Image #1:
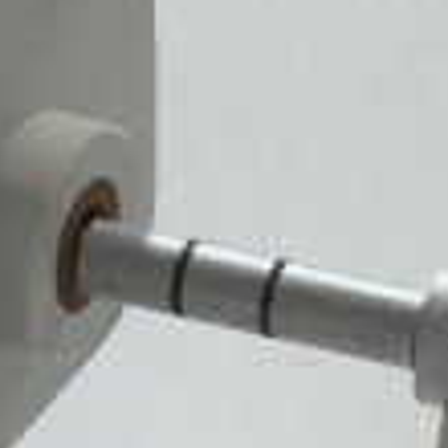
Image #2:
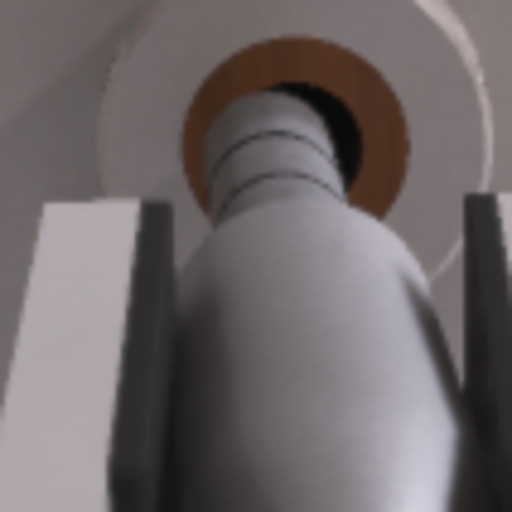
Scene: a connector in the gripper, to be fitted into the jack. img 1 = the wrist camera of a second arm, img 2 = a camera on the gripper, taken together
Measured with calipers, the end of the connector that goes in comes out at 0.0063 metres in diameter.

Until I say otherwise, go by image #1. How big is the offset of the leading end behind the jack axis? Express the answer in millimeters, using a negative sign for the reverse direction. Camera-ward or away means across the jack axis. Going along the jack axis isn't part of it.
-1.2
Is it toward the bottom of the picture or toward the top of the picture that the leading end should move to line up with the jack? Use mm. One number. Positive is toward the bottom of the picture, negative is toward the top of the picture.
-0.9
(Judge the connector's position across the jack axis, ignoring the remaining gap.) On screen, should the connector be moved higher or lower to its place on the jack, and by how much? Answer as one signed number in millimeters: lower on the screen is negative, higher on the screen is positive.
+0.9 mm
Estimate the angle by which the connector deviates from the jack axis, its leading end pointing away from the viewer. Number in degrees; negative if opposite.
-3
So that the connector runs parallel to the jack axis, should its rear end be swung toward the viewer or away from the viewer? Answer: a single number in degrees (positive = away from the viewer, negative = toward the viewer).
-3
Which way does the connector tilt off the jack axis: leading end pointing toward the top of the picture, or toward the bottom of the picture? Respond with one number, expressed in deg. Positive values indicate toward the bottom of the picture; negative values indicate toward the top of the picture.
2
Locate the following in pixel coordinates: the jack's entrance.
(87, 244)
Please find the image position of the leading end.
(82, 254)
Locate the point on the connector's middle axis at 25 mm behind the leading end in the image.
(374, 320)
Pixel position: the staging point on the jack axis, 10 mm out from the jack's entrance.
(198, 274)
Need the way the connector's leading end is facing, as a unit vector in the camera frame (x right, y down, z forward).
[-0.92, -0.20, 0.33]
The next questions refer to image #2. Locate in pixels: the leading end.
(266, 150)
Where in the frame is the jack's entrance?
(295, 148)
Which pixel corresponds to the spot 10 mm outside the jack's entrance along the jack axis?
(295, 200)
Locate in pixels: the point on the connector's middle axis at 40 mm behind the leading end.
(315, 405)
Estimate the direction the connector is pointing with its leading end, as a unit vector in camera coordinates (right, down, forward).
[-0.07, -0.29, 0.95]
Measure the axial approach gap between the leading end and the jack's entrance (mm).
0.3 mm
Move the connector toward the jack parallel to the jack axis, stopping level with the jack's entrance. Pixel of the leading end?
(266, 148)
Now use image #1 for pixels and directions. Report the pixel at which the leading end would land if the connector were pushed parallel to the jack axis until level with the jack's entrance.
(79, 253)
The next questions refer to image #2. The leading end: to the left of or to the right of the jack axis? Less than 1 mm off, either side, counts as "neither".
Left
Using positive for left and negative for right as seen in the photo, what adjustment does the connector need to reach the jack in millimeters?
-1.5 mm
